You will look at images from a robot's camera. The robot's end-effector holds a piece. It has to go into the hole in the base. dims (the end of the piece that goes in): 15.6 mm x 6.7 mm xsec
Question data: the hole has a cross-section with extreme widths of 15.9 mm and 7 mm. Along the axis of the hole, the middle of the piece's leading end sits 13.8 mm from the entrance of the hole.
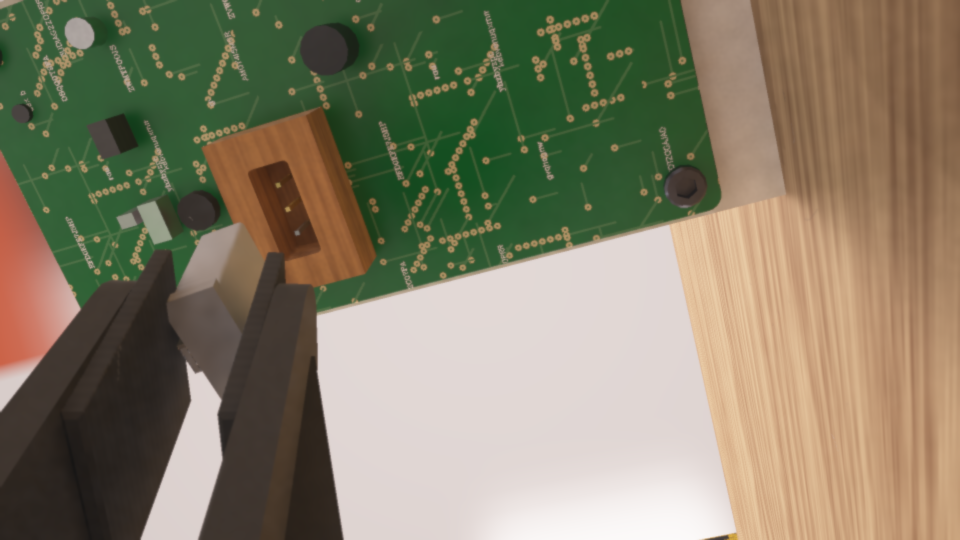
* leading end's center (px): (246, 272)
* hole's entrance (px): (284, 211)
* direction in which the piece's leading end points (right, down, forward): [-0.08, -0.49, 0.87]
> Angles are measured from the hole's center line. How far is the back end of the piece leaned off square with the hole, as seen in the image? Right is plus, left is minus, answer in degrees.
10.0°
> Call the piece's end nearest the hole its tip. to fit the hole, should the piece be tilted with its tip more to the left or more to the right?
right
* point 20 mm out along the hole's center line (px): (238, 252)
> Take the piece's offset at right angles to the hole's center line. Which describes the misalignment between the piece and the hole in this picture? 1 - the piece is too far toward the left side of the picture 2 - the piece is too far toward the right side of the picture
1
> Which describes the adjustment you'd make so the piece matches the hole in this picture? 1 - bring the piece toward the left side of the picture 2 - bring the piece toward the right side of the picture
2
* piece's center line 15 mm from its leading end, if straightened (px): (204, 312)
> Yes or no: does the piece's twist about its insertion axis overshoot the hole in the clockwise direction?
No
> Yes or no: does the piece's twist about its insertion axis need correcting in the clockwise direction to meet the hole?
Yes
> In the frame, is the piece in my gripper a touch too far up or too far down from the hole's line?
down
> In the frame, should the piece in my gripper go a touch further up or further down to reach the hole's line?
up
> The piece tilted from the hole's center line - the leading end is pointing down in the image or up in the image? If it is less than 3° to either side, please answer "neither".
up
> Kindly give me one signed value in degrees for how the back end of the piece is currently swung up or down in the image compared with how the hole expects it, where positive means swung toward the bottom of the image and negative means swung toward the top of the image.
+8.9°
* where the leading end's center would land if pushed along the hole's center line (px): (277, 242)
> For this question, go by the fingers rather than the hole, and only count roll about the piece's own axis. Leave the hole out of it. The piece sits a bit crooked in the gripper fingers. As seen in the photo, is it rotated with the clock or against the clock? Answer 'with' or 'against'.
against
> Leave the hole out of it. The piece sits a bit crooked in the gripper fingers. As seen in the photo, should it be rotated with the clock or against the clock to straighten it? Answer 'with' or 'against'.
with
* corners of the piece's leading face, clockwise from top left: (199, 235), (242, 220), (291, 306), (250, 320)
